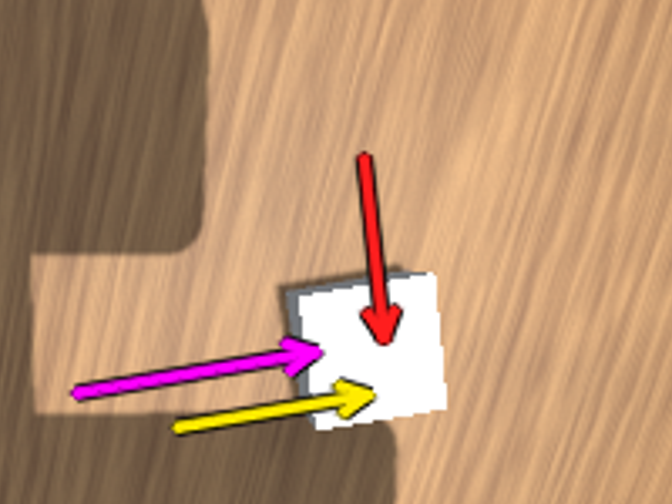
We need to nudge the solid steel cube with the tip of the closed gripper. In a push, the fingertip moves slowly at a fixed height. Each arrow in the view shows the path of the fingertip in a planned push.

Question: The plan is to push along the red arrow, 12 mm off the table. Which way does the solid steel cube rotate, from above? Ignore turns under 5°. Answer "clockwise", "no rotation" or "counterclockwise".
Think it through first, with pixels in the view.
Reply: The push goes from (364, 158) to (384, 338).
In the view, it goes mostly down.
The center of mass is at (362, 347).
The push's line passes right of the center of mass.
Pushing down, right of the center of mass, turns it clockwise.
Answer: clockwise
